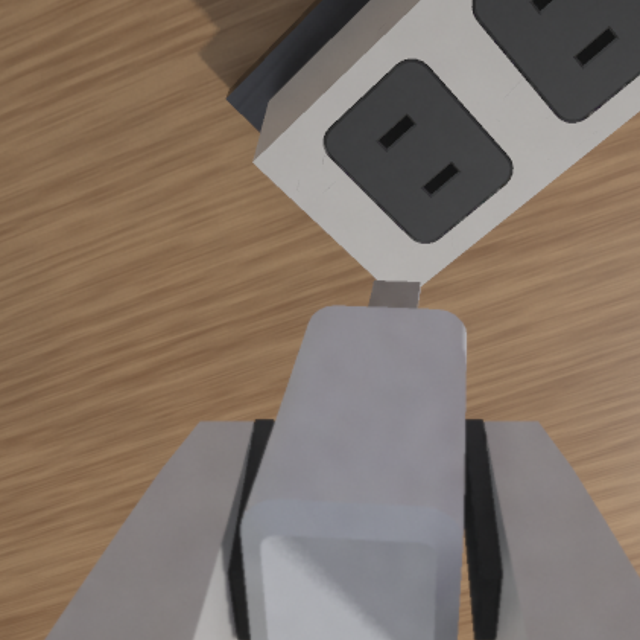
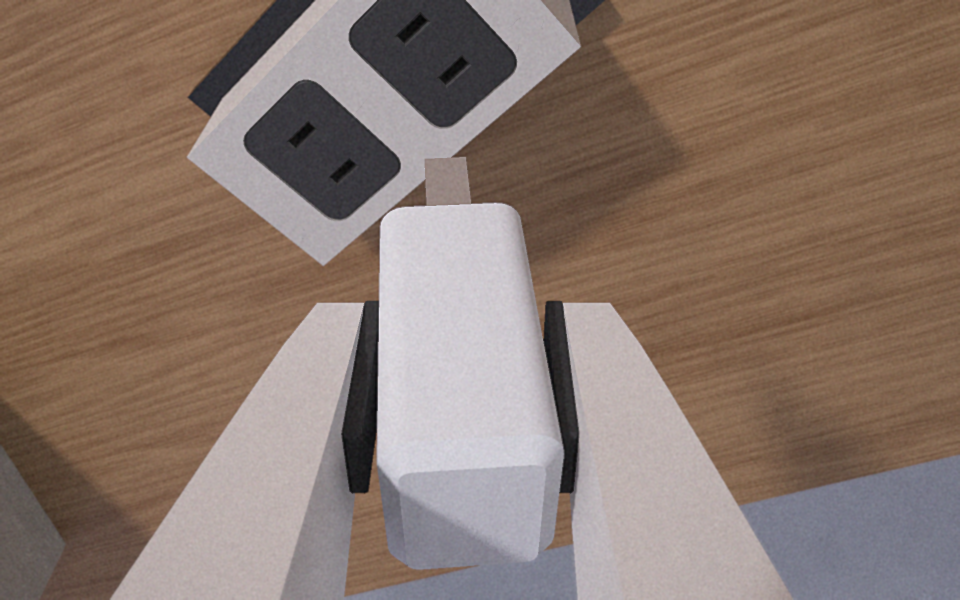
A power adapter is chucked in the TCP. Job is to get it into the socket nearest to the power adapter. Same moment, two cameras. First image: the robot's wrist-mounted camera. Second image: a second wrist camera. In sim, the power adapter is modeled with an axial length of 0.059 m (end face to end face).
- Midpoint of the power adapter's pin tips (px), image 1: [396, 327]
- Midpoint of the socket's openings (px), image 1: [419, 156]
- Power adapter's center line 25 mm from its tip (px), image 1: [382, 420]
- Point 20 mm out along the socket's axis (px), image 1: [422, 202]
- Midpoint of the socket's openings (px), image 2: [433, 51]
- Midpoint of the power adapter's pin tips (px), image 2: [446, 194]
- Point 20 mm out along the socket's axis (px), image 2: [428, 88]
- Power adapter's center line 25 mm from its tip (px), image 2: [454, 302]
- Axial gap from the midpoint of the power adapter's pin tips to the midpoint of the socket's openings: 61.1 mm
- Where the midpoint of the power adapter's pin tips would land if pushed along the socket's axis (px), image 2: [456, 53]
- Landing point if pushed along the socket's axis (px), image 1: [393, 154]

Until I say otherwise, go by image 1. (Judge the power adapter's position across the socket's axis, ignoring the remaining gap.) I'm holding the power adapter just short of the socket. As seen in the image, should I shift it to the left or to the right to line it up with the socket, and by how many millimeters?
To the right, 4.9 mm

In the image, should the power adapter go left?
No

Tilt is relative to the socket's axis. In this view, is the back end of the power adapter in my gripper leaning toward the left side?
Yes

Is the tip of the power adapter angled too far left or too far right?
Too far right

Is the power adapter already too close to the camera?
Yes

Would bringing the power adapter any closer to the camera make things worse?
Yes

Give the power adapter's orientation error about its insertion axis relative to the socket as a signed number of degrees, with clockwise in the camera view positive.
43°

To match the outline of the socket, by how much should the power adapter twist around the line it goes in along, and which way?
Anticlockwise, 43°.

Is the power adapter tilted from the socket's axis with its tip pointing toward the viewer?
No

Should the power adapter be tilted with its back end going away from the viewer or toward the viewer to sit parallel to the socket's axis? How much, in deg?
6 degrees away

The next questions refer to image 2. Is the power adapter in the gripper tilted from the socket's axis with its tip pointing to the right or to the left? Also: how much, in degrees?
5 degrees left

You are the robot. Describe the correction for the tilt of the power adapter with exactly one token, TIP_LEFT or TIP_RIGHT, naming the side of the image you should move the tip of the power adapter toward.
TIP_RIGHT
